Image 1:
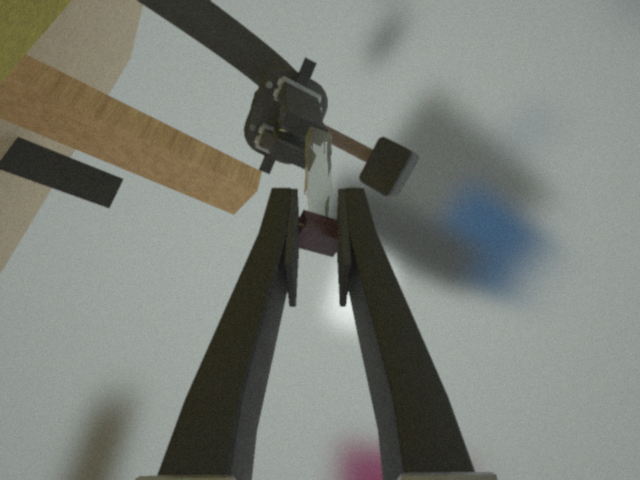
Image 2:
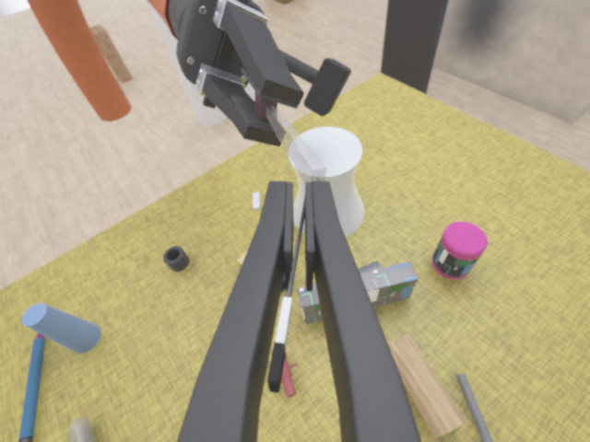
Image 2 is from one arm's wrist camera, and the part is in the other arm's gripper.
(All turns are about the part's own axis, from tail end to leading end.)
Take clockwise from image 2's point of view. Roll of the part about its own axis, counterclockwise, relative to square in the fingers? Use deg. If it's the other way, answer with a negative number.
22.0
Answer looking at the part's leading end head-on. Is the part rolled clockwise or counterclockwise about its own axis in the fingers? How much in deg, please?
22.0° counterclockwise
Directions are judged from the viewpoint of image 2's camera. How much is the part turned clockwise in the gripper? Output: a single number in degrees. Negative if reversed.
-22.0
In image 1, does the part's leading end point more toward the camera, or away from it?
away
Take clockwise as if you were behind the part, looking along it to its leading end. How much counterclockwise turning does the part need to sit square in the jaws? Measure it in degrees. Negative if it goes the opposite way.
22.0
